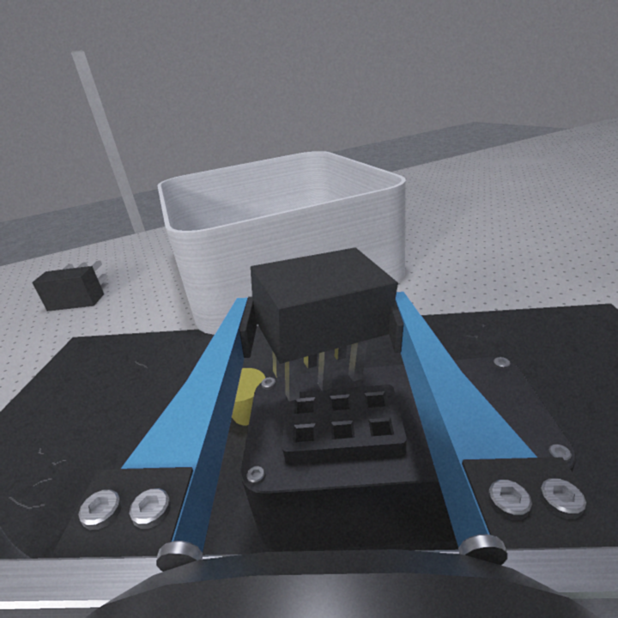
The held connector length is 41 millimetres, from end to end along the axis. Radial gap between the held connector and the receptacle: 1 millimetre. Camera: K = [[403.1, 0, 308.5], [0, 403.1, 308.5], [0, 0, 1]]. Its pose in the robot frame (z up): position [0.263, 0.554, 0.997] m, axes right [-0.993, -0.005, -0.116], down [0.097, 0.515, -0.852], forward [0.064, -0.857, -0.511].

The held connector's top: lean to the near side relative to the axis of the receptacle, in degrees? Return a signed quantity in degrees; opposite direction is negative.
4

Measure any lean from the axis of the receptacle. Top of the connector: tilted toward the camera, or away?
Toward

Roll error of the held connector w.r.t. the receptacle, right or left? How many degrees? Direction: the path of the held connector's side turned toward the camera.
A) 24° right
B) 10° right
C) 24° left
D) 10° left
A

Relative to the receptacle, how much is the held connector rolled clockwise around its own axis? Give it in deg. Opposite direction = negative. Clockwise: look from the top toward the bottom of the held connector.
-24

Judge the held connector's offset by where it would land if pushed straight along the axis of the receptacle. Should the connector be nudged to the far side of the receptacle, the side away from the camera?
No

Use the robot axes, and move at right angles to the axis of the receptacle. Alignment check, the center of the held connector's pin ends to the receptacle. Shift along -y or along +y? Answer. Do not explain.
+y

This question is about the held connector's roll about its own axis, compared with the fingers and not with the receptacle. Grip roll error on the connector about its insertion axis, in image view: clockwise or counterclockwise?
counterclockwise

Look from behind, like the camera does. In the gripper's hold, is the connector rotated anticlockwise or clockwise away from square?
It's rotated anticlockwise by 24 degrees.

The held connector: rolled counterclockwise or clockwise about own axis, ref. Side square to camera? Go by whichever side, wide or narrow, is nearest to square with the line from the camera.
counterclockwise

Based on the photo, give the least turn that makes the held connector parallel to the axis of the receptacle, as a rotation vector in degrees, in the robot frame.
[3, 8, 0]

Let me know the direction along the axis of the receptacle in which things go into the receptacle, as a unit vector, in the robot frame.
[0.00, 0.00, -1.00]

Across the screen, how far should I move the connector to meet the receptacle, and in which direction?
6.4 mm to the right

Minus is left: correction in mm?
6.4 mm

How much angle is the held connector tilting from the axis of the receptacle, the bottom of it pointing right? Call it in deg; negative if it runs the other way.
-8

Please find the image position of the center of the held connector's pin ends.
(317, 374)

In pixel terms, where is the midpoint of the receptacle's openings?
(341, 415)

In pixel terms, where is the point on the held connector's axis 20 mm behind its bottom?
(319, 330)

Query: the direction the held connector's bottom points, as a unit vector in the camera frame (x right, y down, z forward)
[-0.03, 0.83, 0.56]

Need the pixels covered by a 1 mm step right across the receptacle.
3.1

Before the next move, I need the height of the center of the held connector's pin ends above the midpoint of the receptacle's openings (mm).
4.6

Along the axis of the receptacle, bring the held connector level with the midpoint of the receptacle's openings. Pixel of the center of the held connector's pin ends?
(318, 384)

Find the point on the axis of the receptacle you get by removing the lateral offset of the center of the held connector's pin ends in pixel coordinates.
(340, 405)

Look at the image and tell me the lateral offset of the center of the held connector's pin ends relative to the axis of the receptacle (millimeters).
17.4

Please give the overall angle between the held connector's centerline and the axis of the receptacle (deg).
9
